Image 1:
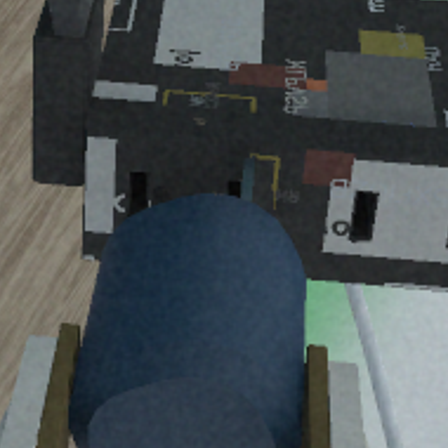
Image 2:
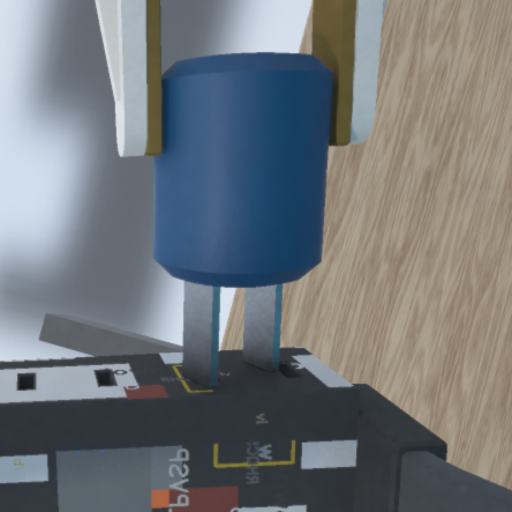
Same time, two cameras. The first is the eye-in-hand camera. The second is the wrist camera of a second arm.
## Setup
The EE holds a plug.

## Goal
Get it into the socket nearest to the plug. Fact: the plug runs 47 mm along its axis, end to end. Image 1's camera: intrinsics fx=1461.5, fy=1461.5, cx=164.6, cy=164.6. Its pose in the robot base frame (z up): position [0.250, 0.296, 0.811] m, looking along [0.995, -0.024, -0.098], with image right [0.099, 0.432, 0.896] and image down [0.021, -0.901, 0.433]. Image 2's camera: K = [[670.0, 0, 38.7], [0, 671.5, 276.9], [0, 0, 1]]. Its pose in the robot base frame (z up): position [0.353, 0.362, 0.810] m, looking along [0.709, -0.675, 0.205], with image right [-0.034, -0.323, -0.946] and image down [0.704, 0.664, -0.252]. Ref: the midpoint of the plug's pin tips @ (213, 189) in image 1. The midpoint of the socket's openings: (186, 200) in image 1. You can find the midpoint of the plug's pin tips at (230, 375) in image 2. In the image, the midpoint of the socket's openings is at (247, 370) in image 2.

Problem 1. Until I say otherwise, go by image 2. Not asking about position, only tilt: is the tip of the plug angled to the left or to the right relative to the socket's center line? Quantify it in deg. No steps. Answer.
1 deg left
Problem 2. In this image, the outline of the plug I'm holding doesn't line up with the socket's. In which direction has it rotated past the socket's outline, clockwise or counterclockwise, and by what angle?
Counterclockwise, 28°.
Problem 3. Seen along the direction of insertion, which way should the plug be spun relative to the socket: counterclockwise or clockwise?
It should be spun clockwise.
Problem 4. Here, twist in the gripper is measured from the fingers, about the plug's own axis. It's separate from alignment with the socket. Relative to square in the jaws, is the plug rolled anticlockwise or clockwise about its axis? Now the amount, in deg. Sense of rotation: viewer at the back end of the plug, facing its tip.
28 deg anticlockwise
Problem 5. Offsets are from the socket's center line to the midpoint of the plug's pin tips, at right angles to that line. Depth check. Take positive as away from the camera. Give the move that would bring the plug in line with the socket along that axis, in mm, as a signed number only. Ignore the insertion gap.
+3.2
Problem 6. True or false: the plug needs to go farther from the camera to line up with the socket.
True
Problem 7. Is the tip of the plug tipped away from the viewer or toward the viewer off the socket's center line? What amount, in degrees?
0 deg
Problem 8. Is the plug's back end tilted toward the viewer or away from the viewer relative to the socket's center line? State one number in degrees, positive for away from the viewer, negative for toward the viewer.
0
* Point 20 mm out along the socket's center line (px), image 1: (175, 295)
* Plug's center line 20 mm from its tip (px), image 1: (202, 283)
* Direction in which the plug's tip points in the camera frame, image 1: [0.10, -0.54, 0.84]
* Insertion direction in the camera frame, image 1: [0.08, -0.54, 0.84]
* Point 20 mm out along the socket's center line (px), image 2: (250, 248)
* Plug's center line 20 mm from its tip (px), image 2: (235, 249)
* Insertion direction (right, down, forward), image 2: [0.05, 0.98, 0.20]
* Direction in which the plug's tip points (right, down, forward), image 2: [0.02, 0.98, 0.20]
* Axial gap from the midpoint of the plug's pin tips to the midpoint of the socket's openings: 0.3 mm
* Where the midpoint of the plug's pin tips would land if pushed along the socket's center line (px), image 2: (230, 376)
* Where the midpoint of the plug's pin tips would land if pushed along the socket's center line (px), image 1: (213, 188)
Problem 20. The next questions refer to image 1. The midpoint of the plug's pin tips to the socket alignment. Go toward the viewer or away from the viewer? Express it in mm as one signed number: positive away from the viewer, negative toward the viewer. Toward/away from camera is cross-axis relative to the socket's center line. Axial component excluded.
+2.4
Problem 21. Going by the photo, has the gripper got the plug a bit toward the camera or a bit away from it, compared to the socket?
A bit toward the camera, 2.4 mm.
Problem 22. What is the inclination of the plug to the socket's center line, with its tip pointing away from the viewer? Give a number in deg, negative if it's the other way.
0
